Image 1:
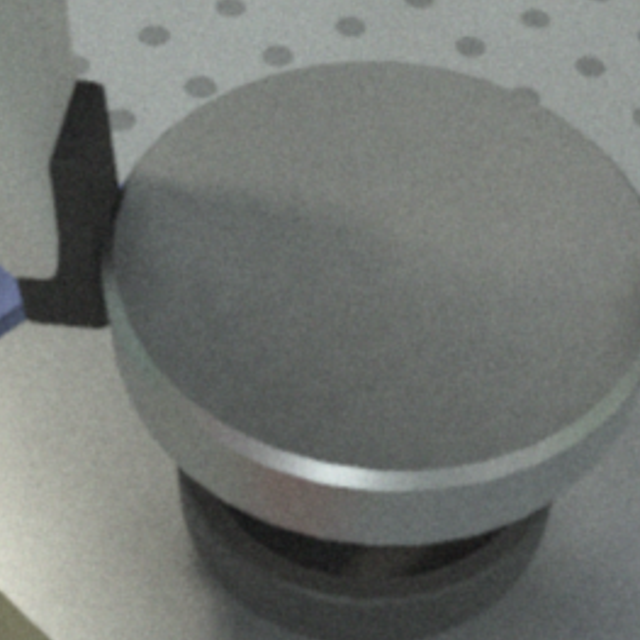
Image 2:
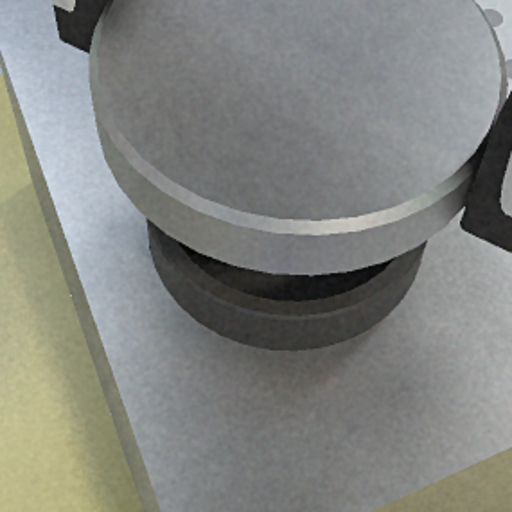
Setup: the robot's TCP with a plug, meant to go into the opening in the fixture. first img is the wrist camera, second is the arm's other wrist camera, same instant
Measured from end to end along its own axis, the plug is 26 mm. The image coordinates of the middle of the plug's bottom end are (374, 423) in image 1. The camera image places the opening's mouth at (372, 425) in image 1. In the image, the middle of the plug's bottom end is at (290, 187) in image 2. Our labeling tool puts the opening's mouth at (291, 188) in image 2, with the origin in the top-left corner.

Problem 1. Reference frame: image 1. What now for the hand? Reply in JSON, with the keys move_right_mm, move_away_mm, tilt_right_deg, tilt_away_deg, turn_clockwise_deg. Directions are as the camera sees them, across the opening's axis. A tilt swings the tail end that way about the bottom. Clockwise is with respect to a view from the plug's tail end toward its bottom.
{"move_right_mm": -0.2, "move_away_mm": -0.1, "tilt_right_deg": 0, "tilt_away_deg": 0, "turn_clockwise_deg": 0}
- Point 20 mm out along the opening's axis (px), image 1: (384, 293)
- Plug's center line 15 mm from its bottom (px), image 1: (383, 328)
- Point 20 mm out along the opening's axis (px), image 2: (301, 89)
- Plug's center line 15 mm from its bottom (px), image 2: (297, 115)
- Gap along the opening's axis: 0.2 mm
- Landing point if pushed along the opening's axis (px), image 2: (290, 187)
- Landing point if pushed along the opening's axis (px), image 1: (374, 424)
